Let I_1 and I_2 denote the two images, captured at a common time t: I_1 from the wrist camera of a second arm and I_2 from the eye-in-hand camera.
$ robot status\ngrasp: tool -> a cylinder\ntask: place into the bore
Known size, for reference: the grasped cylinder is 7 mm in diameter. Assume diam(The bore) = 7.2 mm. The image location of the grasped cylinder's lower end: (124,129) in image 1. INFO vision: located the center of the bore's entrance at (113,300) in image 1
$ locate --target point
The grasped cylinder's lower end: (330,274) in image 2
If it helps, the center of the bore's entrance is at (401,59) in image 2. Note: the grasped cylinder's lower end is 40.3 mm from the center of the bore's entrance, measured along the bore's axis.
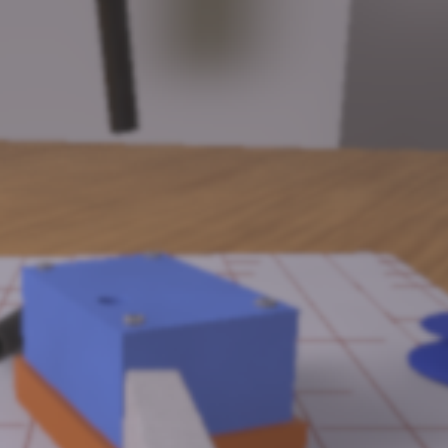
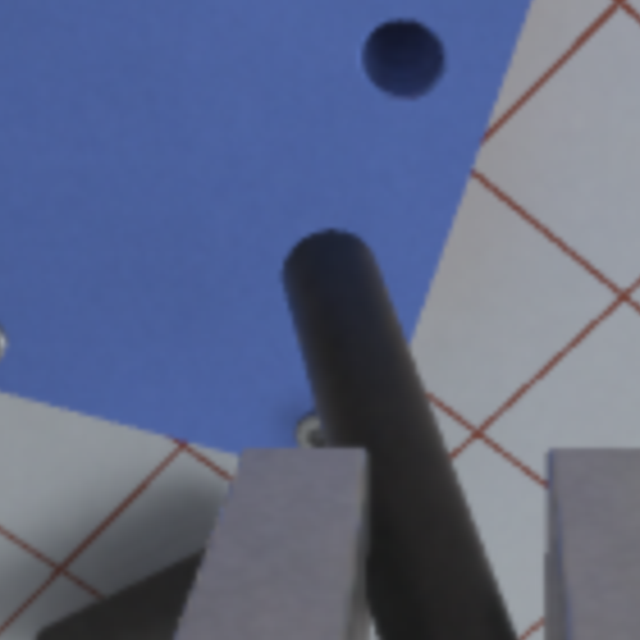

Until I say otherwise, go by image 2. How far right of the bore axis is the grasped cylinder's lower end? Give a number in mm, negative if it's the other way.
-3.7
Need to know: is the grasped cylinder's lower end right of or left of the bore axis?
Left
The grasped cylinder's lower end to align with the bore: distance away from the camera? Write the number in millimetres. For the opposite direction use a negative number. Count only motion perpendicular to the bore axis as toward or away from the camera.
-0.5
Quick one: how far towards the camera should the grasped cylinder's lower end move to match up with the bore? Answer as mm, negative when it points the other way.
0.5
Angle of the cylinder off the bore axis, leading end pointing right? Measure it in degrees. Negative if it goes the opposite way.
-11
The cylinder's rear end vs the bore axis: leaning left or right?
Right
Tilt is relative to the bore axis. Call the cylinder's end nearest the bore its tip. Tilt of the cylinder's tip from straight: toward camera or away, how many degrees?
Away, 5°
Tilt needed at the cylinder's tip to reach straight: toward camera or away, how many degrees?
Toward, 5°
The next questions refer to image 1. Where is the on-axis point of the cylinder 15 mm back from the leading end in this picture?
(117,63)
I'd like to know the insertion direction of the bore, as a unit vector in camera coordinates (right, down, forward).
[0.03, 0.95, 0.32]
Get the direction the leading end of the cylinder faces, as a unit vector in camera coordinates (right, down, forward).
[0.14, 0.87, 0.47]
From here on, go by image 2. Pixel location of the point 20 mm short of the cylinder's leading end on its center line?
(371,403)
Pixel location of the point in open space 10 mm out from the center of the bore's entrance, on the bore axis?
(397,104)
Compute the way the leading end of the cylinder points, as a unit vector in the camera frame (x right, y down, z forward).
[-0.18, -0.46, 0.87]
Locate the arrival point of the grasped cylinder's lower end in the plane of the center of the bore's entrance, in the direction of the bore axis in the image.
(359,59)
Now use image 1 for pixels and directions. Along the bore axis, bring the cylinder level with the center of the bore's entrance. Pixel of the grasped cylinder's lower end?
(124,297)
